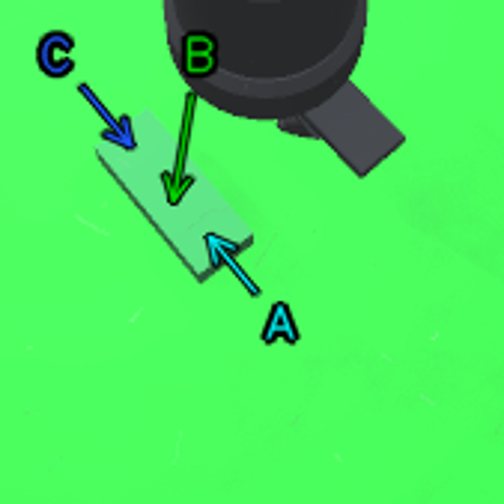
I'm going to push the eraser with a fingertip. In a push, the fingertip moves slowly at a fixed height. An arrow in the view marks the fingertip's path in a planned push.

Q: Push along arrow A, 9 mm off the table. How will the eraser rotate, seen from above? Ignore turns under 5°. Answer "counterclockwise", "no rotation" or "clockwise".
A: no rotation
